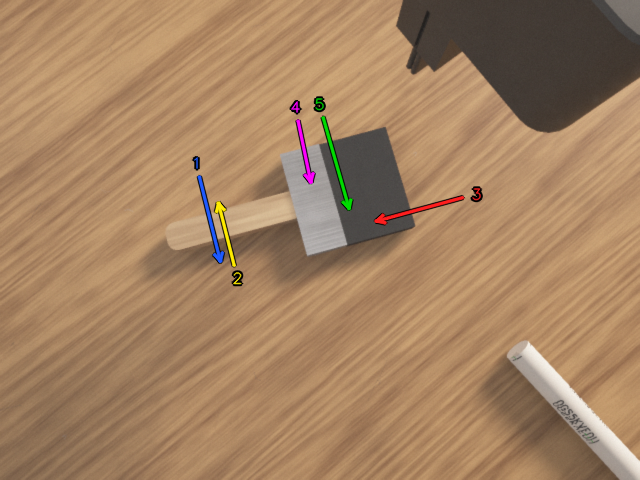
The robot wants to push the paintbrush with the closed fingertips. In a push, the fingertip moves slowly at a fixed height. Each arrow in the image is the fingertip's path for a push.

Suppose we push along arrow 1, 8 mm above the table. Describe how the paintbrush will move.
It slides, and turns counterclockwise by about 20° (seen from above).
